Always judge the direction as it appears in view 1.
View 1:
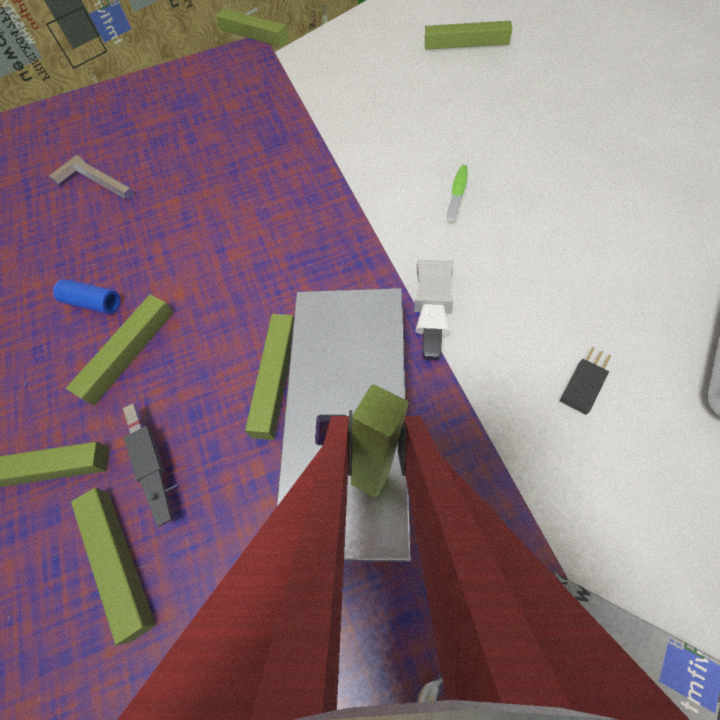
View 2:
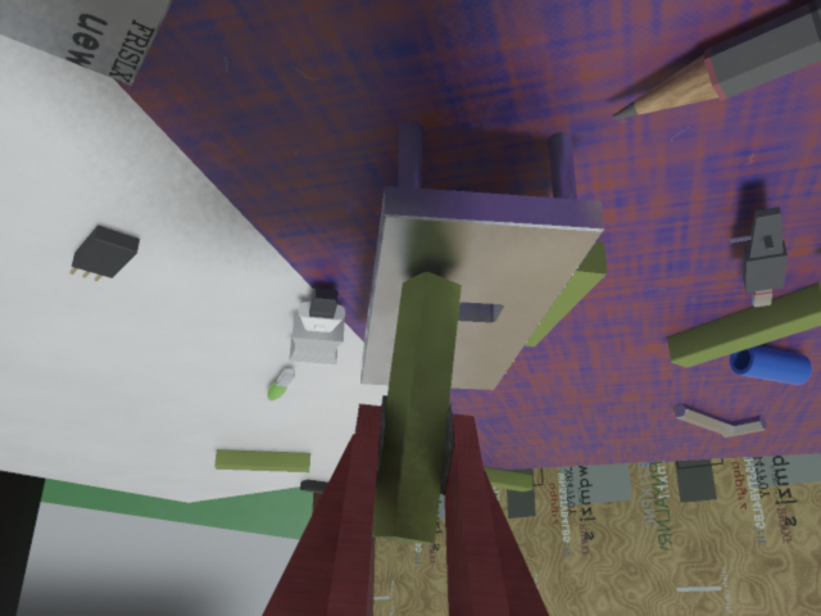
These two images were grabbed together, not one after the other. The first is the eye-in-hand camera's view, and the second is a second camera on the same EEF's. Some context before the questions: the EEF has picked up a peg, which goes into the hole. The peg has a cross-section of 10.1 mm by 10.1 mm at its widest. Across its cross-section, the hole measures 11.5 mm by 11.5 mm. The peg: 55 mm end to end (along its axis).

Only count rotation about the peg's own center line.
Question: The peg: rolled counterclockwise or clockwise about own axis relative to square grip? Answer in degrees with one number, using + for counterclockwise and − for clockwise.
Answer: -29

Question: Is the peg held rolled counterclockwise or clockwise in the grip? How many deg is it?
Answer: 29 deg clockwise
